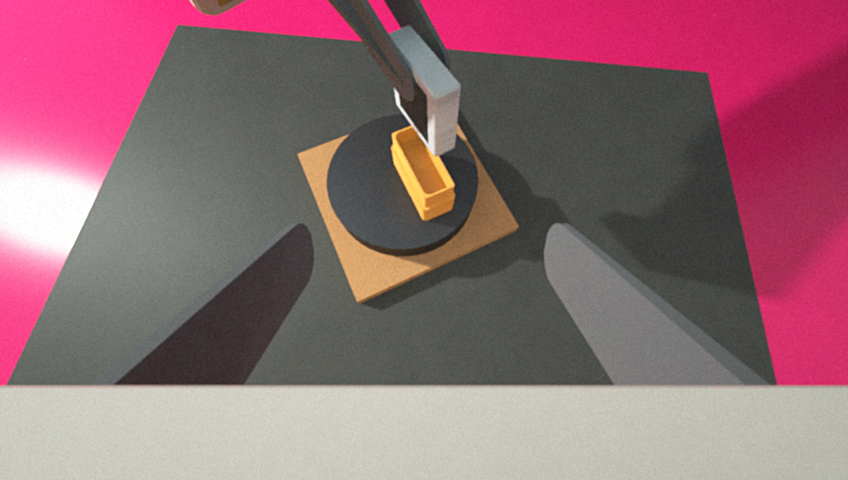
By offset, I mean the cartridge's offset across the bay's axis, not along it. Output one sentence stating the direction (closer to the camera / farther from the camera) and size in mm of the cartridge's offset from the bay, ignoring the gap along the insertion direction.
The cartridge is 6.5 mm farther from the camera.

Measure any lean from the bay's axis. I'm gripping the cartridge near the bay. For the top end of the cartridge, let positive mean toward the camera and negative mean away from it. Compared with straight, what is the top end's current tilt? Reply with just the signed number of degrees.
-2.6

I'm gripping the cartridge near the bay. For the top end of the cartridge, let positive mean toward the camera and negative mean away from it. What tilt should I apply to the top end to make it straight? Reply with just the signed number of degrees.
2.6

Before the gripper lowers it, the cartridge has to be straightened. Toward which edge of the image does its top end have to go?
Right

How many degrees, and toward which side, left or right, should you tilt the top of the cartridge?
1.8 degrees, right

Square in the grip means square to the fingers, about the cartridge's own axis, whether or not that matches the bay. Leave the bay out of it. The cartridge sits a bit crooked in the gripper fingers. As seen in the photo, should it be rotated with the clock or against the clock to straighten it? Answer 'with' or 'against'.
against

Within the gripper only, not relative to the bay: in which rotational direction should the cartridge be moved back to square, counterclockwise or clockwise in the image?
Counterclockwise

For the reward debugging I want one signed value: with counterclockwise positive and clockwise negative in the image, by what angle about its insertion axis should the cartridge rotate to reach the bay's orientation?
-5.3°

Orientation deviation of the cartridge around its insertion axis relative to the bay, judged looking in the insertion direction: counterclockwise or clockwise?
counterclockwise

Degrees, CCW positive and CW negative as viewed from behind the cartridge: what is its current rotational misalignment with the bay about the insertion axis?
5.3°

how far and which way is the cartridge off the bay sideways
1.8 mm right

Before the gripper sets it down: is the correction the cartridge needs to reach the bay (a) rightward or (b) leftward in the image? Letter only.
b
